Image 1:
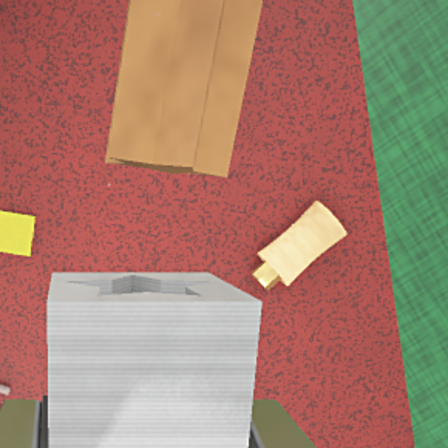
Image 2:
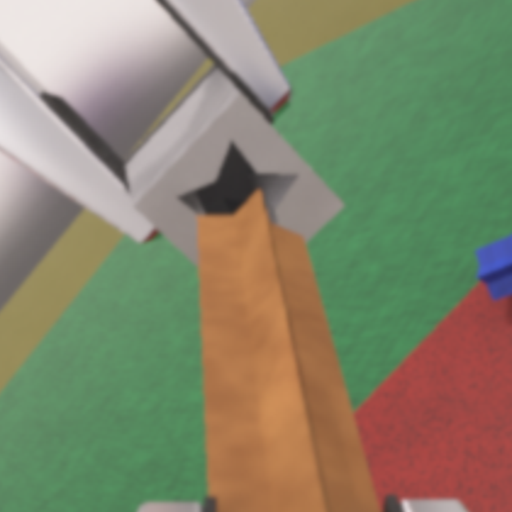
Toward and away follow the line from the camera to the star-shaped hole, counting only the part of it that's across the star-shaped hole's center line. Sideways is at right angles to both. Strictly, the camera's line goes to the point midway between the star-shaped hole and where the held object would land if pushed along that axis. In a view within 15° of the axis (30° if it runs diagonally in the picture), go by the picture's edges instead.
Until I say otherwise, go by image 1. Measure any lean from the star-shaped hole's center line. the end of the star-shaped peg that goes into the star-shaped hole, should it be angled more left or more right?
right

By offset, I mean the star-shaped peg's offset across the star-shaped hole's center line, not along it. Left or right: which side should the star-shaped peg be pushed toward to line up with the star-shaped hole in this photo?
left
